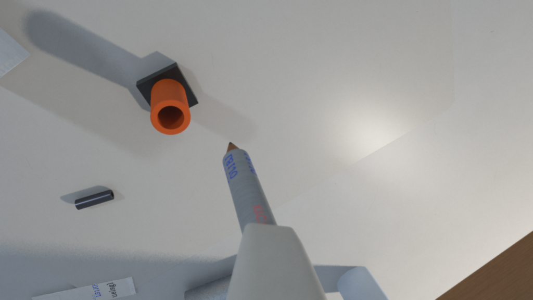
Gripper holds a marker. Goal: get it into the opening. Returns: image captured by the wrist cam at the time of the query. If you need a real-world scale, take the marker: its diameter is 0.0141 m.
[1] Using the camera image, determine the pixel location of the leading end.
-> x=230, y=143

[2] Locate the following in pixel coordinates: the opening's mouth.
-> x=170, y=117

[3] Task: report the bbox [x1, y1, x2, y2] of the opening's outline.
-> [157, 105, 184, 129]

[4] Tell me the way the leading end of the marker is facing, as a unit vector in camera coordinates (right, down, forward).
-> [-0.27, -0.54, 0.80]

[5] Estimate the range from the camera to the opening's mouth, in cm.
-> 19.9 cm

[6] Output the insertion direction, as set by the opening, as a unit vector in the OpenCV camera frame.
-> [-0.30, -0.49, 0.82]

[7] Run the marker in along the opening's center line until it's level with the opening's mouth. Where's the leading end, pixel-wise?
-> x=219, y=117

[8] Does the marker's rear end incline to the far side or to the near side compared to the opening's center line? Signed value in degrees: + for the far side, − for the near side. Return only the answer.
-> 3

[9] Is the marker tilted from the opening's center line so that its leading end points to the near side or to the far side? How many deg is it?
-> 3° to the near side

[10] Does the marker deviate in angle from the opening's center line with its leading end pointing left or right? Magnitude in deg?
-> 2° right

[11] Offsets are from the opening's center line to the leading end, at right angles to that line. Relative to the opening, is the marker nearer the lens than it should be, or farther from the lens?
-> Farther
